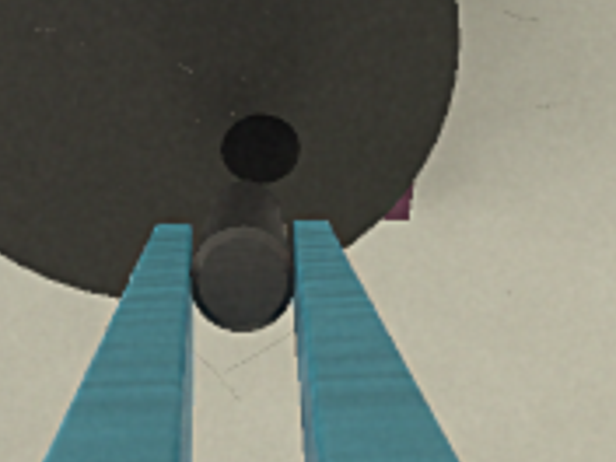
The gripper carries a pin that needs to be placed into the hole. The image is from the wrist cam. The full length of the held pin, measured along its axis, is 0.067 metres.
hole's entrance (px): (260,149)
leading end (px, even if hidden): (245,215)
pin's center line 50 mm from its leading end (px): (243,259)
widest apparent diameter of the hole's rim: 79 px
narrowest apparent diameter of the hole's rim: 70 px
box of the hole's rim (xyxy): [221, 114, 300, 184]
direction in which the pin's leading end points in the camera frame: [-0.03, -0.05, 1.00]
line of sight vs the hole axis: 28°
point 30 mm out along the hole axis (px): (267,260)
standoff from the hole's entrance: 11.4 mm
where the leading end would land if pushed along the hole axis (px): (243,176)
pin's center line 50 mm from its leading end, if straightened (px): (252,449)
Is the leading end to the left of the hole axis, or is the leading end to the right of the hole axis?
left
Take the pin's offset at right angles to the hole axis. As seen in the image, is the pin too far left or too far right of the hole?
Too far left
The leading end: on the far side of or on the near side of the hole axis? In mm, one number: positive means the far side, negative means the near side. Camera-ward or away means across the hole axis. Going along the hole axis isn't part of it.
4.3
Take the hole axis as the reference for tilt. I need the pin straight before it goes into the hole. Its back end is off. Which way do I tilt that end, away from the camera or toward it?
Away from the camera.
